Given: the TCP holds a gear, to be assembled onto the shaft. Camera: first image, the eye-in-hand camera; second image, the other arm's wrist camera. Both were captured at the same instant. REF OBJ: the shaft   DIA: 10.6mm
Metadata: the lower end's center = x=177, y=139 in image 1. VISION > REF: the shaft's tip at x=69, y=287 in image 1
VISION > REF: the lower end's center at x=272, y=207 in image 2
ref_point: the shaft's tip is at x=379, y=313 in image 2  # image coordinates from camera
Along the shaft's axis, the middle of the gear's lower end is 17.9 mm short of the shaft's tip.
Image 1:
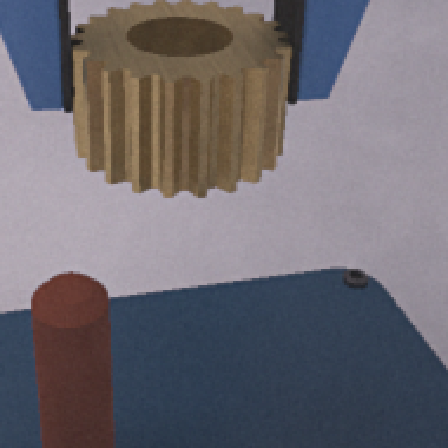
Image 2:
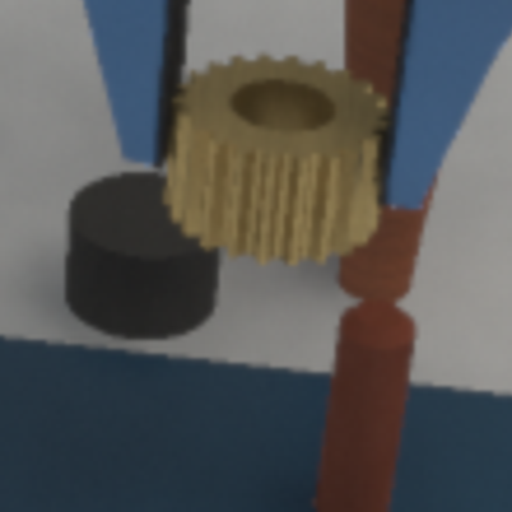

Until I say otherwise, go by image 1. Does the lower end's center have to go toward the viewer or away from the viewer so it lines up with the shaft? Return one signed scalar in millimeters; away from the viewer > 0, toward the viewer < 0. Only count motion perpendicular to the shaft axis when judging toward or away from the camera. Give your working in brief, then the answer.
Image 1: lower end at x=177, y=139, shaft at x=69, y=287
Image 2: lower end at x=272, y=207, shaft at x=379, y=313
Let g be the gap along the axis, d the offset away from image 1's camera, and s the offset to the right in image 1
s ≈ 14.9 mm
In image 1 it looks 17.5 mm out along the axis: 0.78 g + 0.63 d - 0.06 s = 17.5
In image 2 it looks 11.4 mm out along the axis: 0.82 g - 0.57 d + 0.06 s = 11.4
Solving: g = 17.8 mm, d = 7.2 mm
So: -7.2

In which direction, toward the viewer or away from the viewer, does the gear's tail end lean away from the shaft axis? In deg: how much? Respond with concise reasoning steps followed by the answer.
If it were straight, the gear would be seen about 62° from end-on
It's seen about 60° from end-on
Its tail end leans 62 - 60 = 2° toward the viewer, so its lower end points away from the viewer
So: Toward, 2°

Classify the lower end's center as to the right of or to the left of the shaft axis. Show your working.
Lower end at x=177, y=139, shaft at x=69, y=287
Gap along the axis ≈ 17.9 mm
Pushed straight on, it lands at x=177, y=251
Its miss has a component of 108.6 px to the right
Scale that way ≈ 7.28 px/mm
Offset = 108.6 / 7.28 = 14.9 mm
So: Right
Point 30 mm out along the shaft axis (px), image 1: x=56, y=80
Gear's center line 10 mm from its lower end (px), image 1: x=178, y=71
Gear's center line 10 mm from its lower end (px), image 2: x=279, y=139
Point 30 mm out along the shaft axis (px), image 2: x=407, y=121
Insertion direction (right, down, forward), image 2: [-0.09, 0.84, 0.53]
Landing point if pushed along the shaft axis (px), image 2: x=259, y=320

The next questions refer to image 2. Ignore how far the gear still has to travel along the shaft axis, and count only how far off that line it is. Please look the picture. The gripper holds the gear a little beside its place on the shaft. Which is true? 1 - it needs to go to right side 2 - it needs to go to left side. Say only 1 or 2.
1
